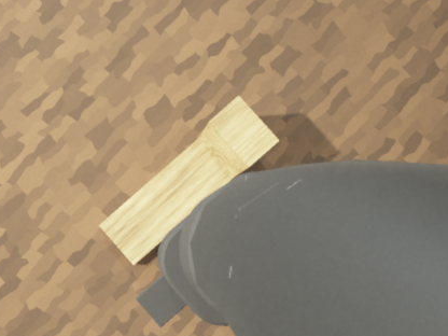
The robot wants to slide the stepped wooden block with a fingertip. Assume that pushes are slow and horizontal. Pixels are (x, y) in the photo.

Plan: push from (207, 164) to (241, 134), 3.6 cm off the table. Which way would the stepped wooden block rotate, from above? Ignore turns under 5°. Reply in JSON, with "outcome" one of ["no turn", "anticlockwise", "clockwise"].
{"outcome": "no turn"}
